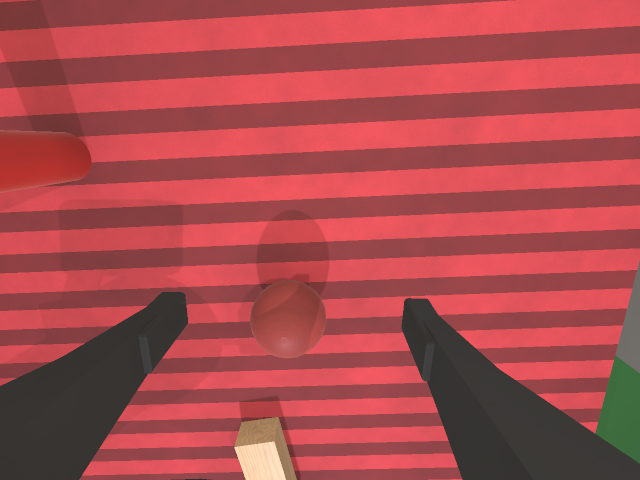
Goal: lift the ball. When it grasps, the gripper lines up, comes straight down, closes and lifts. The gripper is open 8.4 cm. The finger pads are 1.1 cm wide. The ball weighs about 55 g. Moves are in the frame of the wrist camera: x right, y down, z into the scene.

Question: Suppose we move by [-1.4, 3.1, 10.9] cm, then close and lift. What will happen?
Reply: It's held firmly, and lifts cleanly.

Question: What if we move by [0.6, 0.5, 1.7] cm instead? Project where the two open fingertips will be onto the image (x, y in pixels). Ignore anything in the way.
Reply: [215, 310] and [406, 315]

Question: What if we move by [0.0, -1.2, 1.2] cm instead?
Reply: [198, 273] and [395, 278]

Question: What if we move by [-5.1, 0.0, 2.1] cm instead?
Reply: [95, 298] and [279, 303]

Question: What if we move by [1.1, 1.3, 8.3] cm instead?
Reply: [256, 302] and [386, 305]

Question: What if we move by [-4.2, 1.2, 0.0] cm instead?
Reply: [79, 339] and [293, 345]

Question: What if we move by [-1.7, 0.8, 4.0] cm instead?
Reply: [185, 308] and [349, 312]

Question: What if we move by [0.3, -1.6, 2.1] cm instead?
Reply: [212, 262] and [396, 267]
